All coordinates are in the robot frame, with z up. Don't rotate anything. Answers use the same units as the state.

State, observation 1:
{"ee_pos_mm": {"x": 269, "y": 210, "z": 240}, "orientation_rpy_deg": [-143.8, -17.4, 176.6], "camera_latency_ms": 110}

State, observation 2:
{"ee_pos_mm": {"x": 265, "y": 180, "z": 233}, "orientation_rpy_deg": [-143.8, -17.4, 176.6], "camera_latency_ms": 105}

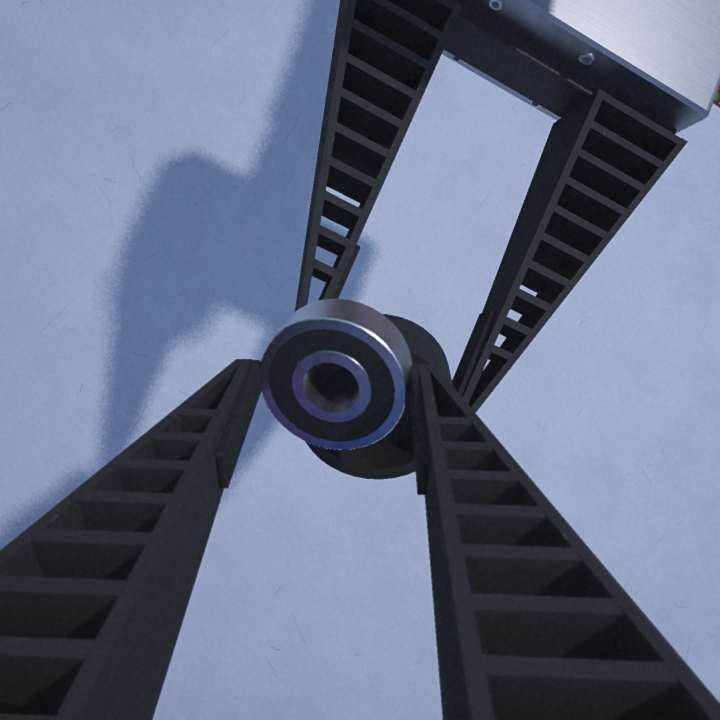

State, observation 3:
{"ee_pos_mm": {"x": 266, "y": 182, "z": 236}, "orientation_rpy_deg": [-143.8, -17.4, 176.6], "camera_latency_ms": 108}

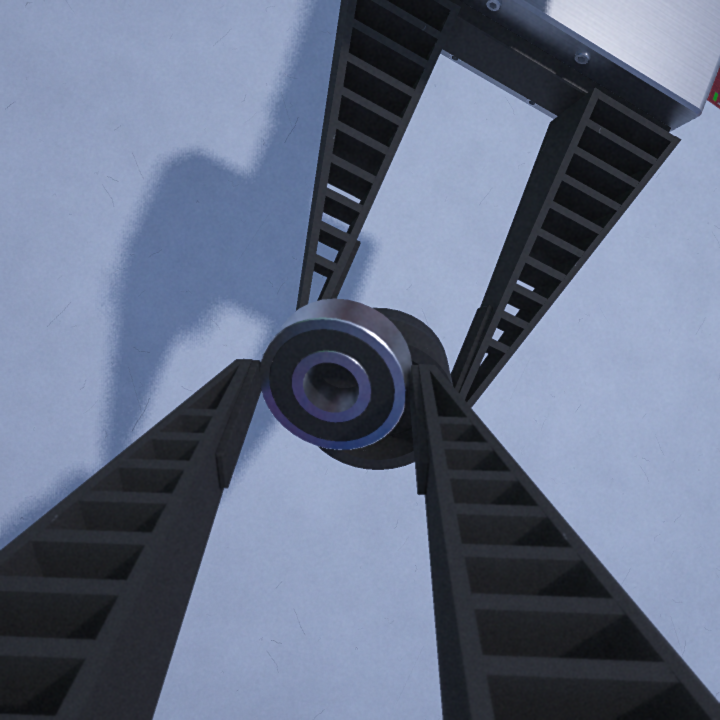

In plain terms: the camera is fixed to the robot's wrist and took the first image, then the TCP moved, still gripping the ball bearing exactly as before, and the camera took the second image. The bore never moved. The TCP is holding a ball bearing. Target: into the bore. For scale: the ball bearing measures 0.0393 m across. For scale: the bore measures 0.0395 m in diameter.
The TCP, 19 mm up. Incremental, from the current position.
{"x": 0, "y": 0, "z": 19}
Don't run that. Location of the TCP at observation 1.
{"x": 269, "y": 210, "z": 240}
